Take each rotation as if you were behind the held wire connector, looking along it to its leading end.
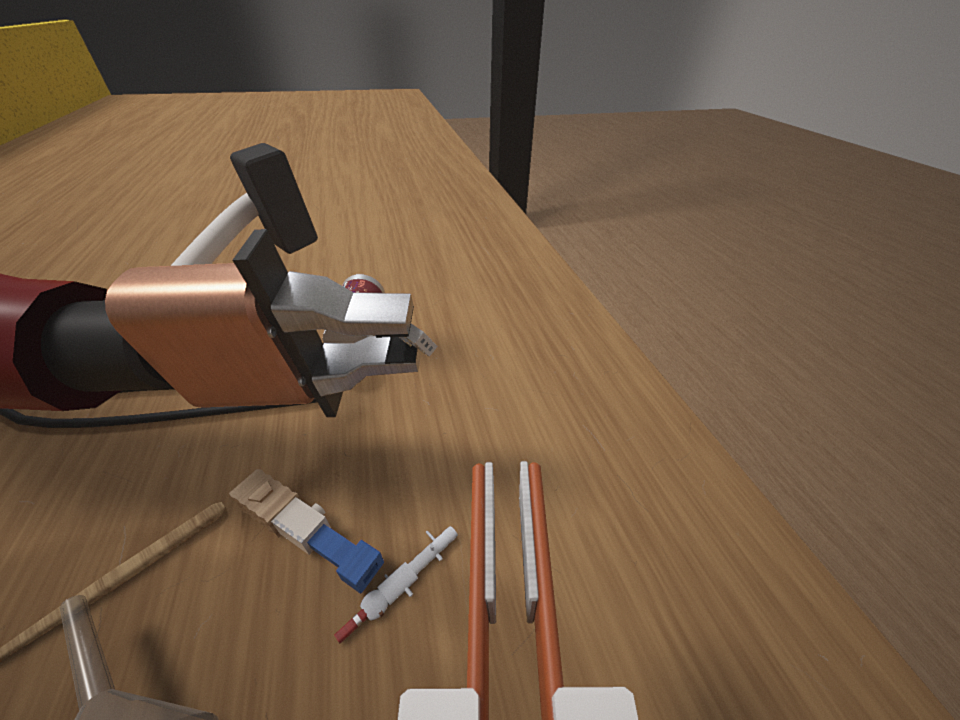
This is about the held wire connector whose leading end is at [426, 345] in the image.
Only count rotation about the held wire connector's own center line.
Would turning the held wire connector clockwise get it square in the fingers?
no

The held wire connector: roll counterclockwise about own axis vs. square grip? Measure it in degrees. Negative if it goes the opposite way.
-23
